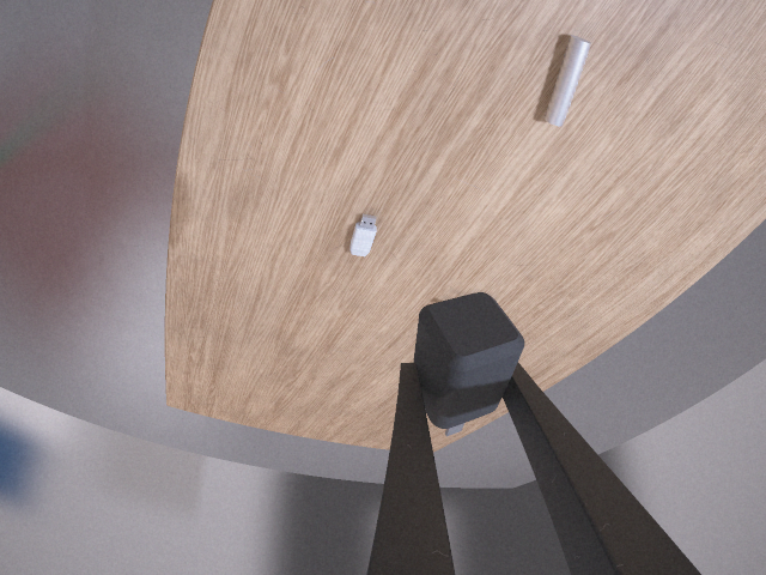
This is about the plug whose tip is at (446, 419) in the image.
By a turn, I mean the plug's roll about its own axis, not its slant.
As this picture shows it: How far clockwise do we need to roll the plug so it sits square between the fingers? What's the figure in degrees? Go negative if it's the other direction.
+19
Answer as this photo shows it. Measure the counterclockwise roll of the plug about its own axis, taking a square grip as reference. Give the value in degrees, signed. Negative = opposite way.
+19
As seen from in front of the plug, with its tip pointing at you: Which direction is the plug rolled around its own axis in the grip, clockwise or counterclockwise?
Clockwise
